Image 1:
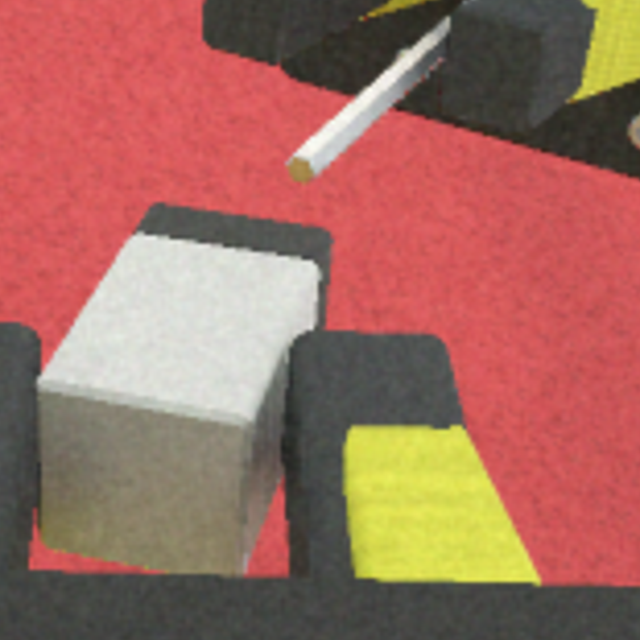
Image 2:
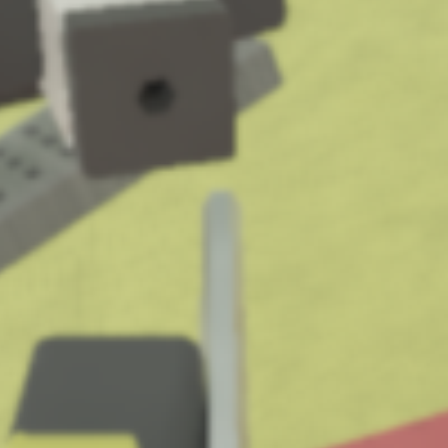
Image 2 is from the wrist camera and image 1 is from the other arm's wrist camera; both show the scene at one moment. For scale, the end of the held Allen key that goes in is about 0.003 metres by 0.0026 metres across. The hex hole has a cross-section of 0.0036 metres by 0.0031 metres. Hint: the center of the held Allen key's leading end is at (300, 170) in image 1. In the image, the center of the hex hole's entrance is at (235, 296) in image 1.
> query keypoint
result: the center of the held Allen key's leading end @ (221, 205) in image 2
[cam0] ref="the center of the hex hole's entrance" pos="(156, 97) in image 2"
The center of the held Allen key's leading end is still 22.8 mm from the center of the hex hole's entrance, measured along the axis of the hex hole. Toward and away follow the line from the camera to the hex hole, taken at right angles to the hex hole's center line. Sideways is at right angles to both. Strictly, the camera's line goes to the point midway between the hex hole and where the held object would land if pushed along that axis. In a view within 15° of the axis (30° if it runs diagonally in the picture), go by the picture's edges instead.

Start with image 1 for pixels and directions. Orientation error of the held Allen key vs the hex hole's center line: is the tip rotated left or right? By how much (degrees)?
13 degrees left
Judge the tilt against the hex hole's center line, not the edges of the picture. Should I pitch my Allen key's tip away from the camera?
No.
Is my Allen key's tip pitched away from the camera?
Yes.
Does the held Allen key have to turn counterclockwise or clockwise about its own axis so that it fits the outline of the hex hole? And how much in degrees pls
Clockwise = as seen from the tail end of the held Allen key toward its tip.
Unclear from this view: probably between 24 degrees clockwise and 4 degrees counterclockwise. A closer look or another angle would help.
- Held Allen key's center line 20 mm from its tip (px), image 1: (394, 84)
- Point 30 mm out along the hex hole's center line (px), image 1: (315, 136)
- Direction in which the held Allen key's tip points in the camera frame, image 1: [-0.51, 0.56, -0.66]
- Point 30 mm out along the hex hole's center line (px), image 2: (248, 245)
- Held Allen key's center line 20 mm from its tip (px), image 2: (222, 324)
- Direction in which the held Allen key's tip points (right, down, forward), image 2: [-0.05, -0.55, 0.83]
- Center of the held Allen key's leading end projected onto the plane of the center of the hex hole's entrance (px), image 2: (155, 97)
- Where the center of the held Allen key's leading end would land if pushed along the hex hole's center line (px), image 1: (237, 296)
